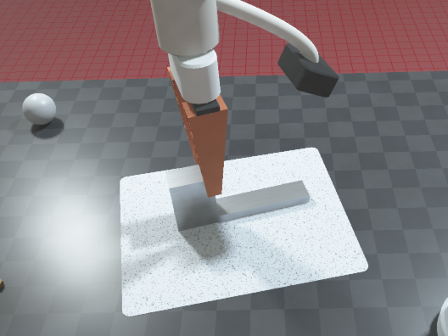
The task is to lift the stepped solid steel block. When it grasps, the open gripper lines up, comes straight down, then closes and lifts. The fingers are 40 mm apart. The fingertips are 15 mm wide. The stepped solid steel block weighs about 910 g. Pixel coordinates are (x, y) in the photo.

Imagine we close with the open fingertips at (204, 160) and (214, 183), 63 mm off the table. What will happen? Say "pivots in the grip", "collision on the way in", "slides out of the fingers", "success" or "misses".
success
